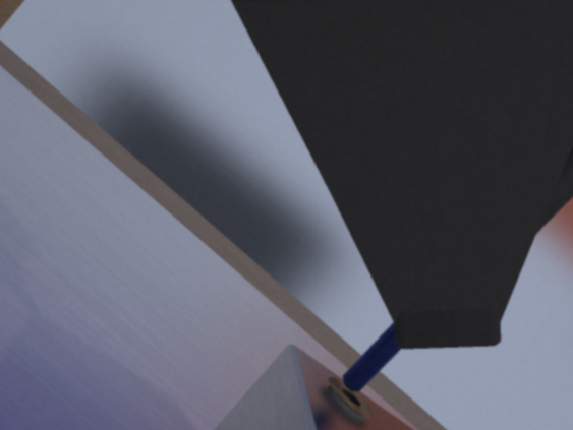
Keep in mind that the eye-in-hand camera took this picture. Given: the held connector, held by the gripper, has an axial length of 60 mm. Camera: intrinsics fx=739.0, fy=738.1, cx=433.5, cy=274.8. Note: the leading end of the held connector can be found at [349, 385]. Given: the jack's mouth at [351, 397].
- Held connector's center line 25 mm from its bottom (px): [449, 281]
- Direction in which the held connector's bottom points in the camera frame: [-0.66, 0.70, 0.27]
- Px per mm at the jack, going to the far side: 1.5
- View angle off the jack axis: 76 degrees
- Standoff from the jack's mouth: 1.8 mm
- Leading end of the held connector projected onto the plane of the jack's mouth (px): [342, 393]
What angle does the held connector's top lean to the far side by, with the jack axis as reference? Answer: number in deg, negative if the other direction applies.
-13
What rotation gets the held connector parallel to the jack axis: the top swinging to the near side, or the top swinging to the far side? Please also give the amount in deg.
13 degrees to the far side
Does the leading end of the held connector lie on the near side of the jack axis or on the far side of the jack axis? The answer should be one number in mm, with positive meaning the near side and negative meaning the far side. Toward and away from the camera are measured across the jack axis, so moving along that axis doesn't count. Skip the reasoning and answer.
1.6
